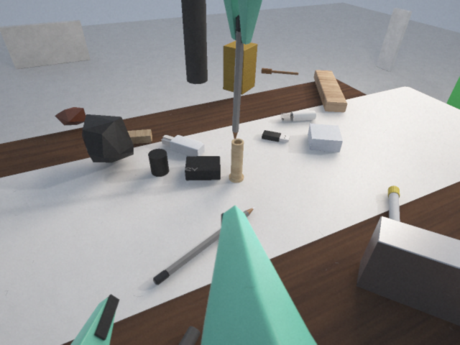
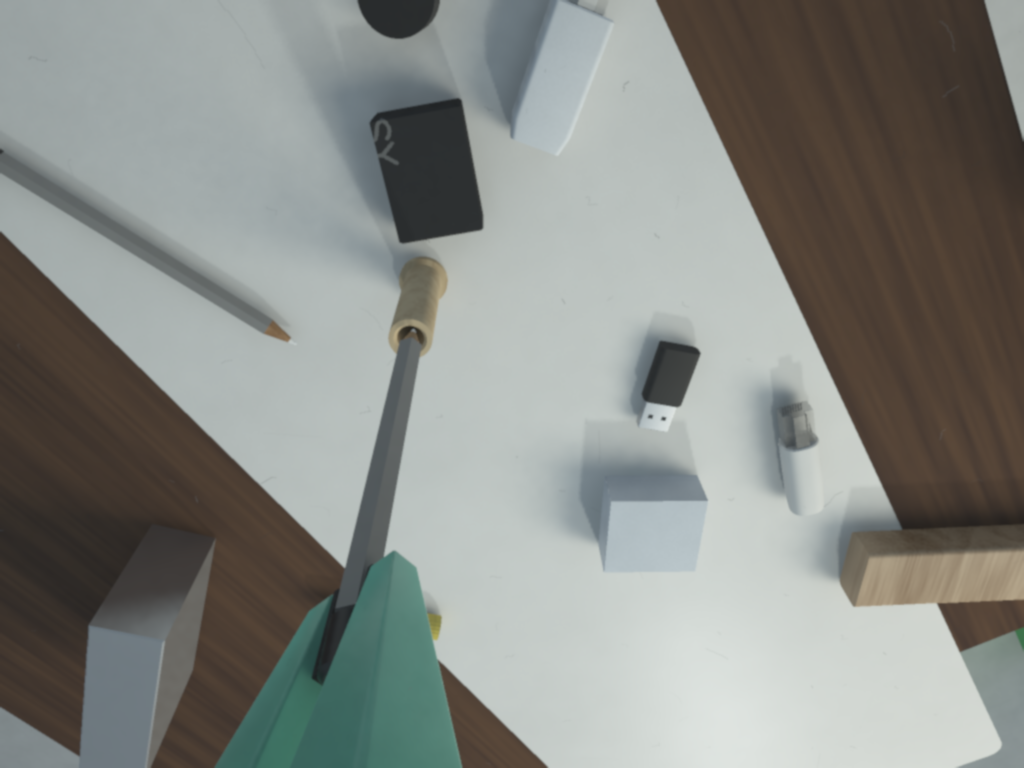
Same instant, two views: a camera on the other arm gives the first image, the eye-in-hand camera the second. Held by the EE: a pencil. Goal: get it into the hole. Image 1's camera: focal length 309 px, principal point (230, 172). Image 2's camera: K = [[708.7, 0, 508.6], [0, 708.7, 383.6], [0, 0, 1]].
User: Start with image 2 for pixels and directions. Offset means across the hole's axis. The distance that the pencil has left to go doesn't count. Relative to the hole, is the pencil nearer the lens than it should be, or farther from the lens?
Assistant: Nearer
